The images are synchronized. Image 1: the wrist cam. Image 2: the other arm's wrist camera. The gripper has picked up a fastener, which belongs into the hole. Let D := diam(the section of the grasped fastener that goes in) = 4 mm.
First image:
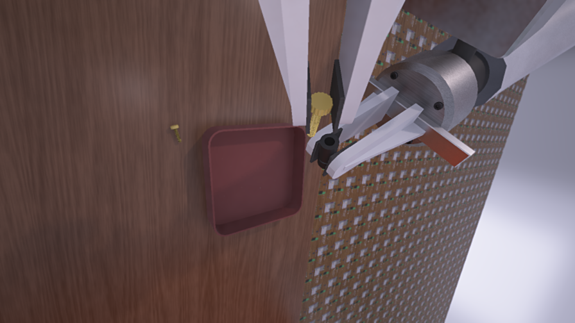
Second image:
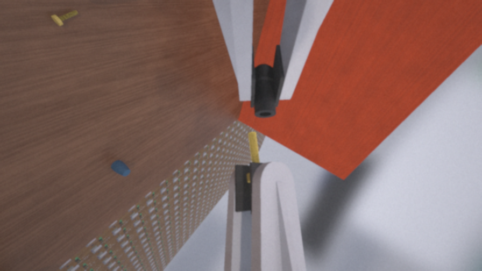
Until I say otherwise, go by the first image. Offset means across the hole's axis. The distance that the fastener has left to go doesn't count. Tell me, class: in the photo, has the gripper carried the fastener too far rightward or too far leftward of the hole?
It has carried it too far leftward.

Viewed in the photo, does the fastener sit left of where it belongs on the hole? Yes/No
Yes

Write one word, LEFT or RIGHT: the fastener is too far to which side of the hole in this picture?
LEFT

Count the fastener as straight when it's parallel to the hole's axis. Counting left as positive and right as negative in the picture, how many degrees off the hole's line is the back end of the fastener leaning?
-8°
